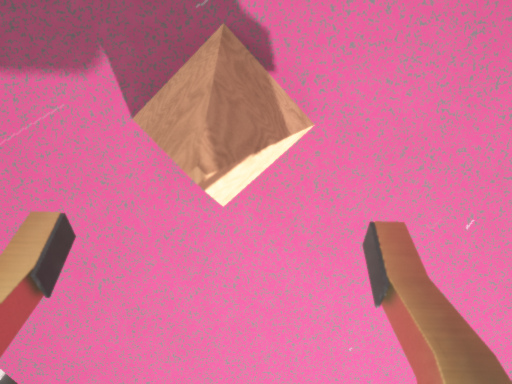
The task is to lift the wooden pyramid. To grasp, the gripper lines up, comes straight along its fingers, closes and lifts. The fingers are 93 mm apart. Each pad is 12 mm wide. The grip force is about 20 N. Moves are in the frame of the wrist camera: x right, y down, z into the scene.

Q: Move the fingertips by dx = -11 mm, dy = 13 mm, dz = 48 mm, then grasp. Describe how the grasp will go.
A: The fingers miss it, and close on air.
